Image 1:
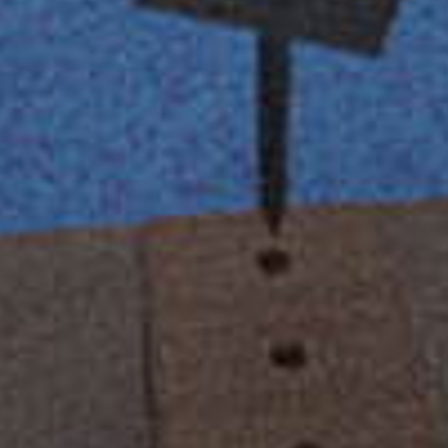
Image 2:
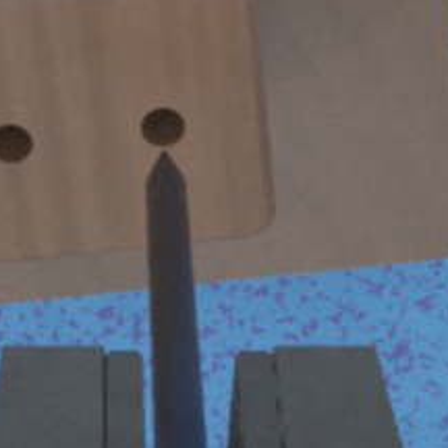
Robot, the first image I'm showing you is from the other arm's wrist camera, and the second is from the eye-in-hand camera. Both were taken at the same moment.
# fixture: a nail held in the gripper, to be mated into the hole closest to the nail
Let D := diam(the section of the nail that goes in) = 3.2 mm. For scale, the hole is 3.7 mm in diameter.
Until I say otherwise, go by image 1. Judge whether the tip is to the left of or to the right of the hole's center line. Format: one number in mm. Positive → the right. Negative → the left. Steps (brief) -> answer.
Tip at [273, 235], hole at [273, 261]
Gap along the axis ≈ 3.9 mm
Pushed straight in, it lands at [273, 262]
Its miss has a component of 0.0 px to the left
Scale that way ≈ 10.07 px/mm
Offset = 0.0 / 10.07 = 0.0 mm
=> 0.0
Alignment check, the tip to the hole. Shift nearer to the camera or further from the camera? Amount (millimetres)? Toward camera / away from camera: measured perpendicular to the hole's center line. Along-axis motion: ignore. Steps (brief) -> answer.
Image 1: tip at [273, 235], hole at [273, 261]
Image 2: tip at [163, 152], hole at [163, 127]
Let g be the gap along the axis, d the offset away from image 1's camera, and s the offset to the right in image 1
s ≈ 0.0 mm
In image 1 it looks 2.6 mm out along the axis: 0.69 g + 0.72 d = 2.6
In image 2 it looks -0.1 mm across the axis (right is positive): 1.0 d - 0.06 s = -0.1
Solving: g = 3.9 mm, d = -0.1 mm
=> 0.1 mm further
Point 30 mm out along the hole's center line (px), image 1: [272, 35]
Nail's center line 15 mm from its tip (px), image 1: [273, 124]
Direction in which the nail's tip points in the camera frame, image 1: [-0.02, 0.71, 0.71]
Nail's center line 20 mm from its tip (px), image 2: [172, 312]
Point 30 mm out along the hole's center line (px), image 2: [179, 374]
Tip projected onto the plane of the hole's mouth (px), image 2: [162, 127]
